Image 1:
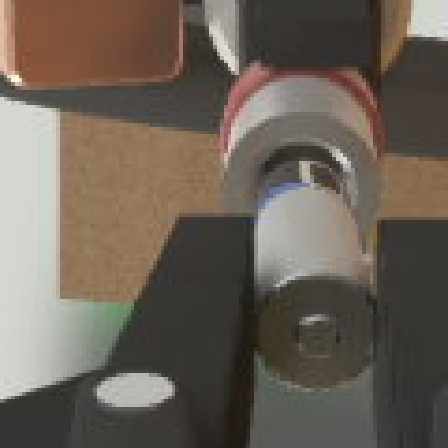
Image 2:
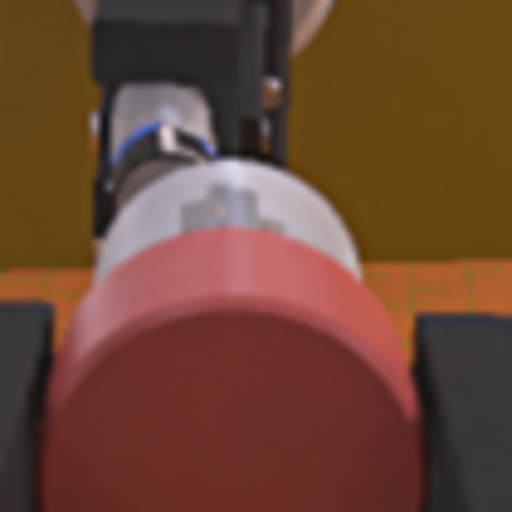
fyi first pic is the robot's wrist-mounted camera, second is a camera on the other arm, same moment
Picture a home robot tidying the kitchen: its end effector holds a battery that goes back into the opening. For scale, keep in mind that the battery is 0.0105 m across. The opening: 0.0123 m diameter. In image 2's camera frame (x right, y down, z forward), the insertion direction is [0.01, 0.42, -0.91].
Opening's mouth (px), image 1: (301, 191)
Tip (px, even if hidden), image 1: (302, 204)
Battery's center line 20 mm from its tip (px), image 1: (308, 253)
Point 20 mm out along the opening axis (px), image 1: (301, 238)
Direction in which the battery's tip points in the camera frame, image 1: [-0.02, -0.36, 0.93]
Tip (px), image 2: (167, 210)
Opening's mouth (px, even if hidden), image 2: (227, 292)
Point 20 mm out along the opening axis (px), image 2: (225, 222)
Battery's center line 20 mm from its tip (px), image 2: (163, 161)
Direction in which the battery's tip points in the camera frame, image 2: [0.05, 0.39, -0.92]
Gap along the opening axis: 23.9 mm
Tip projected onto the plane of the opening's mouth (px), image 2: (161, 291)
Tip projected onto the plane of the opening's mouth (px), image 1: (302, 152)

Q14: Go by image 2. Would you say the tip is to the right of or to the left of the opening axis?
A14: Left

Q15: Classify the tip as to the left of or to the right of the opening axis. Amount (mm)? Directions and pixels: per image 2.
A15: 5.2 mm left

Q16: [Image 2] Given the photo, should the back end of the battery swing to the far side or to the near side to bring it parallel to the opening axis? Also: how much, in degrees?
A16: 1 deg to the near side
